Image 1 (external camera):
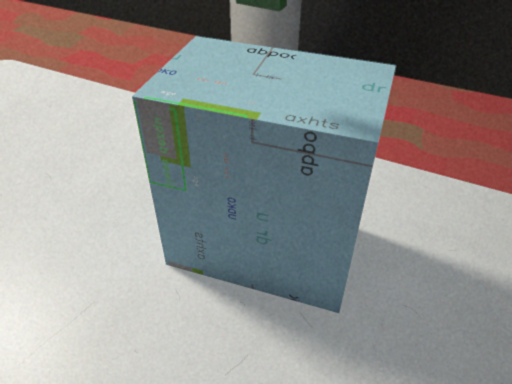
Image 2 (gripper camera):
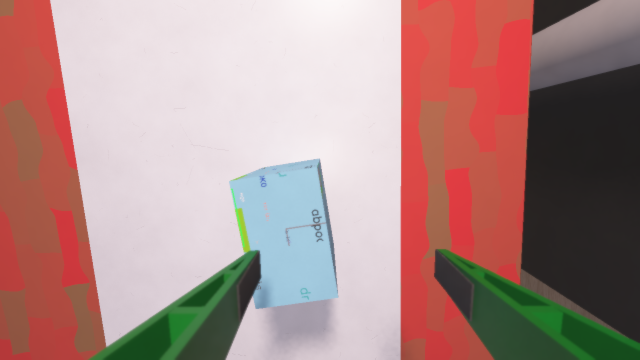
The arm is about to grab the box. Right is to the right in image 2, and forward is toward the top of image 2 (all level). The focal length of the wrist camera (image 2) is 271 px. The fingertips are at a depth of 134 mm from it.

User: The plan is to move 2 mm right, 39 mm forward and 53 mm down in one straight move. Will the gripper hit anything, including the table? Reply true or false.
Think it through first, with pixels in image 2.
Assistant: Path of the gripper's tip: (347, 263) to (344, 173)
Height above the table: 119 mm to 66 mm
After 37 mm, a finger hits the box at (273, 218).
Answer: true

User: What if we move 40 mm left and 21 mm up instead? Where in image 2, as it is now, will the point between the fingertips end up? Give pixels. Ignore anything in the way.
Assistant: (255, 284)

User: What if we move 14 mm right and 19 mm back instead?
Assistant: (374, 298)
